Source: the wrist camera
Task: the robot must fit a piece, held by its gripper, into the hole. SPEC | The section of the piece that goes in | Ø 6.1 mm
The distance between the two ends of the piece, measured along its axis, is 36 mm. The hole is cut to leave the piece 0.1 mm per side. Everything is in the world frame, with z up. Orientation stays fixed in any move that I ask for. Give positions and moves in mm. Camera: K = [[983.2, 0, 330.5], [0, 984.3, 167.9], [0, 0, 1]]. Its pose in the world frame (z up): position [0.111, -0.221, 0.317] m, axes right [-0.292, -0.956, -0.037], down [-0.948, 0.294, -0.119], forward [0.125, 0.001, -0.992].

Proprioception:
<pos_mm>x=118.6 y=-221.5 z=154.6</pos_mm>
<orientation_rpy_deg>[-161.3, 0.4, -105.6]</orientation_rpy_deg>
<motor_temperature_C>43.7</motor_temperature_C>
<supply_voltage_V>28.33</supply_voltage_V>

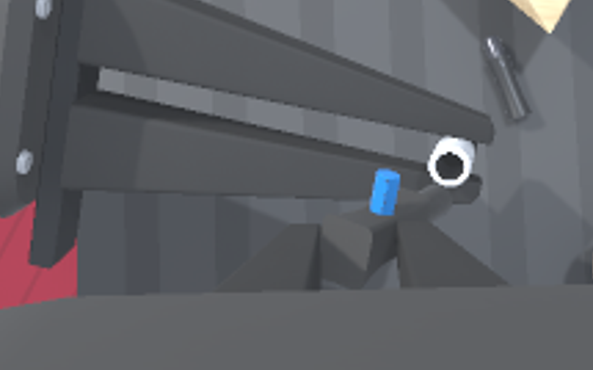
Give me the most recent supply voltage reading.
28.33 V
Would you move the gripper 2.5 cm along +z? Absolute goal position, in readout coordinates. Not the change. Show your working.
Now at x=118.6 y=-221.5 z=154.6
Move by x=0.0 y=0.0 z=25.0
x: 118.6 + 0.0 = 118.6
y: -221.5 + 0.0 = -221.5
z: 154.6 + 25.0 = 179.6
So: x=118.6 y=-221.5 z=179.6
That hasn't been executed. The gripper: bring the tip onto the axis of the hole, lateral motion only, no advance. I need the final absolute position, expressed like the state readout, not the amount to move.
x=118.6 y=-221.4 z=154.6
